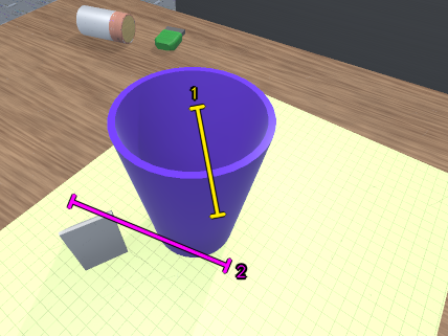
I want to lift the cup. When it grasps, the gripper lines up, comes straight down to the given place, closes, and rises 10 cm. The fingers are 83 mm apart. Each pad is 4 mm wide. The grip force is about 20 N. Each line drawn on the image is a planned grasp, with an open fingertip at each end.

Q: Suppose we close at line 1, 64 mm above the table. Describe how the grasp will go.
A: A finger hits the cup on the way in.
